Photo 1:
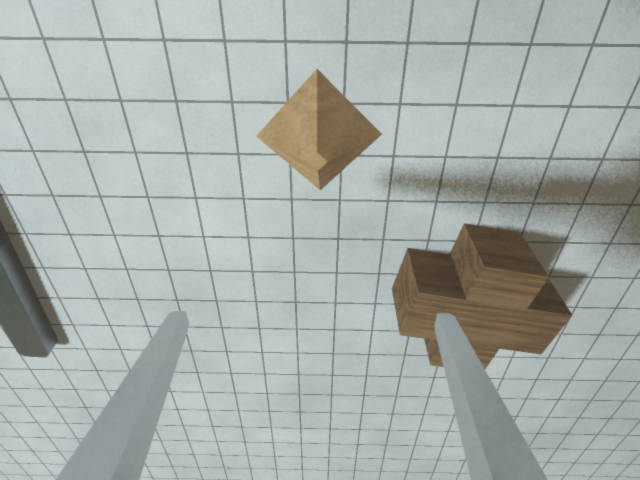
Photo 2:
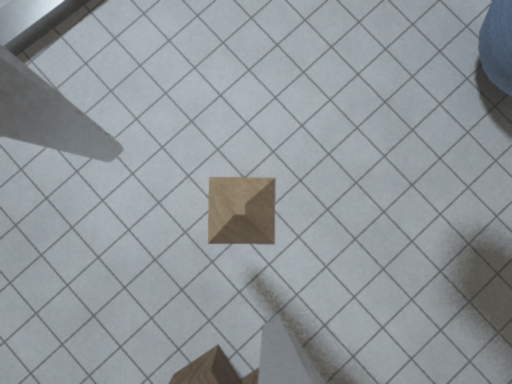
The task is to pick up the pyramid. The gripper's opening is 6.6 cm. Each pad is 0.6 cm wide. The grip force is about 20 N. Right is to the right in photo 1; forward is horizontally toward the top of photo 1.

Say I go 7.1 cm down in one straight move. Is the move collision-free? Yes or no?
Yes
